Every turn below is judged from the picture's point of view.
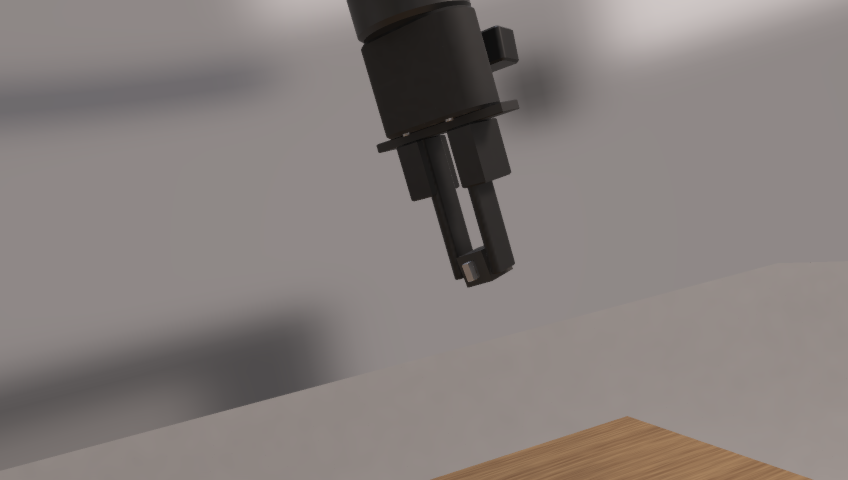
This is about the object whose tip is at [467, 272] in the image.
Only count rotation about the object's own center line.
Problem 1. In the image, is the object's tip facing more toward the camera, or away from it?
toward
